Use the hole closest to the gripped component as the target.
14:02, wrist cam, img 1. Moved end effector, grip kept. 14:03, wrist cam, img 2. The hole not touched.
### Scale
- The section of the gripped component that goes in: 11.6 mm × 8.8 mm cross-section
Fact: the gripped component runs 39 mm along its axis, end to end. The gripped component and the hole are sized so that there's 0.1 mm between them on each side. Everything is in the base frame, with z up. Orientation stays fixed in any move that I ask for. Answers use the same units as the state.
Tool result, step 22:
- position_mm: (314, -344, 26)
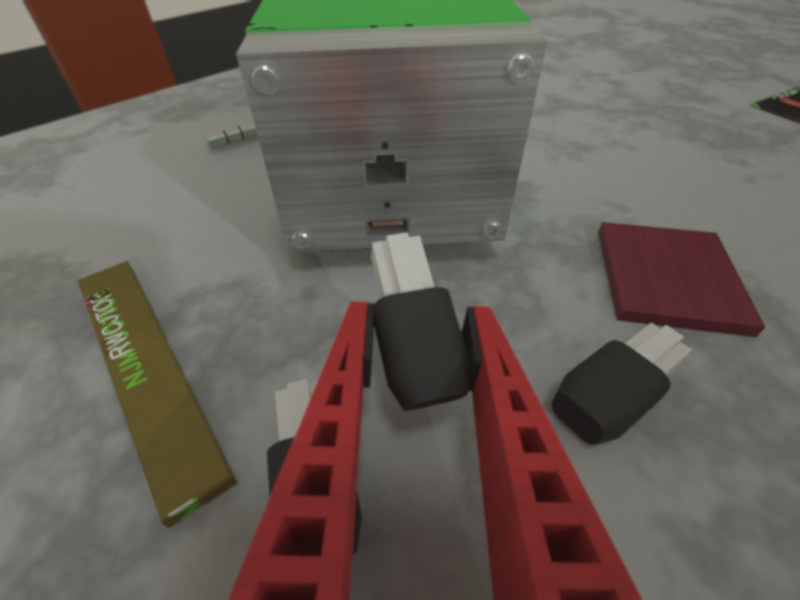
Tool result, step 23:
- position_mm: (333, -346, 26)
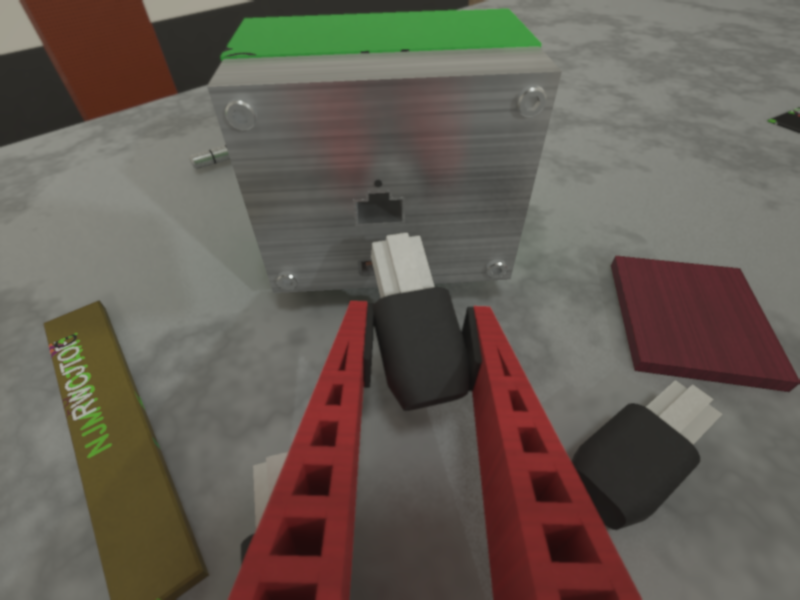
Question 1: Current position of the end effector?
(333, -346, 26)
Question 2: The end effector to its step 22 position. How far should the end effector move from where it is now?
(-19, 2, 0)
